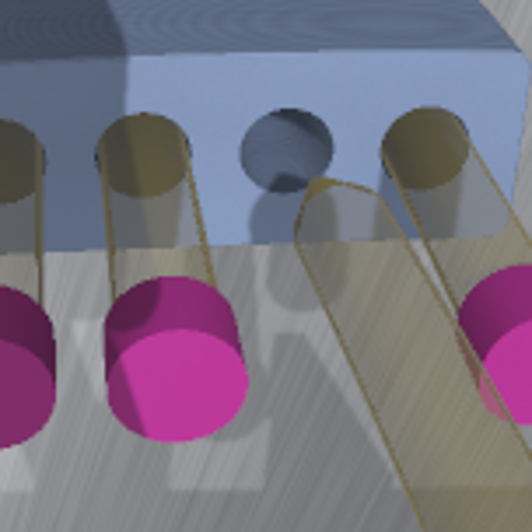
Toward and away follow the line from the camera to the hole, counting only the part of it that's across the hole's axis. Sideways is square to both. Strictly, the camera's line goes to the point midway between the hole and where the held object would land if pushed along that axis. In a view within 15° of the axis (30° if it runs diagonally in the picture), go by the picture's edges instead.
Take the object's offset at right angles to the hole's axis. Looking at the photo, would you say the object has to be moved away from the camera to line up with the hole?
Yes

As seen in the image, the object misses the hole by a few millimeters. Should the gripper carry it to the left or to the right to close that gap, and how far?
To the left, 2.6 mm

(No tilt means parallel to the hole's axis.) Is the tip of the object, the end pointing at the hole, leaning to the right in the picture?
No

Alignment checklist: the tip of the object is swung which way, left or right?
left
